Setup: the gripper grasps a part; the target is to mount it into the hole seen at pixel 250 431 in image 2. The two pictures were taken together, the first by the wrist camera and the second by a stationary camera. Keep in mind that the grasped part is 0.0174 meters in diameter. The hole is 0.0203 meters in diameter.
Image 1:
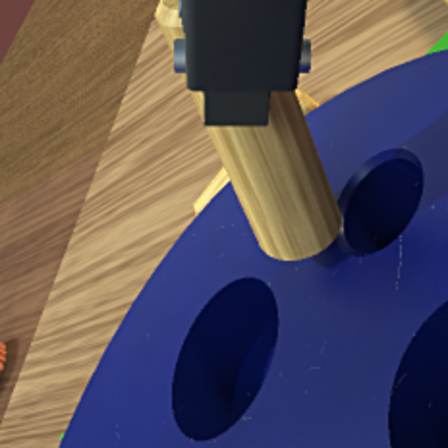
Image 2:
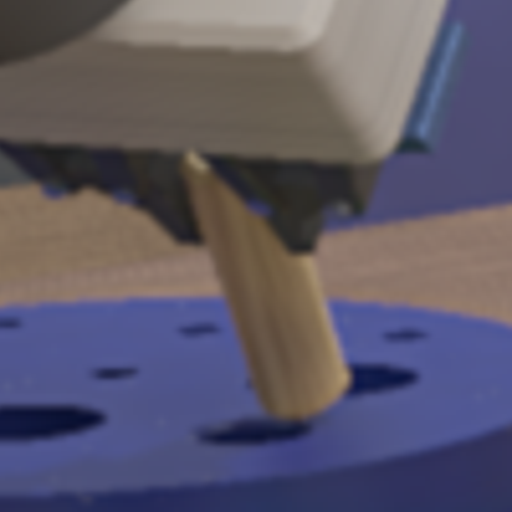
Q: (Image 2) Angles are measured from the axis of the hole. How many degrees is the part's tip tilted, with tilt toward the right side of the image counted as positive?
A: 13°

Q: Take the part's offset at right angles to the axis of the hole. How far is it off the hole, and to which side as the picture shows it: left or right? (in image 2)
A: 10 mm to the right

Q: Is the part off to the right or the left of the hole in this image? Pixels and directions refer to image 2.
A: The right

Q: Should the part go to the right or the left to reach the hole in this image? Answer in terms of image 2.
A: The left

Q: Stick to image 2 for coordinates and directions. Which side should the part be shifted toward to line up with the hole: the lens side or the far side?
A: the lens side

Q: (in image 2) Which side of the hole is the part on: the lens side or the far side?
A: the far side

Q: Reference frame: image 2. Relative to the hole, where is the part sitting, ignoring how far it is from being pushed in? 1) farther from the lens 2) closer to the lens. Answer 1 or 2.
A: 1

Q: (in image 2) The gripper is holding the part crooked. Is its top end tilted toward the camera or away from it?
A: toward

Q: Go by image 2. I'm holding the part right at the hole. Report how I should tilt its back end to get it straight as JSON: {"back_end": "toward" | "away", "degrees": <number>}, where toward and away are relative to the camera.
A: {"back_end": "away", "degrees": 27}

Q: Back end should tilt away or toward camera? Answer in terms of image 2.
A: away
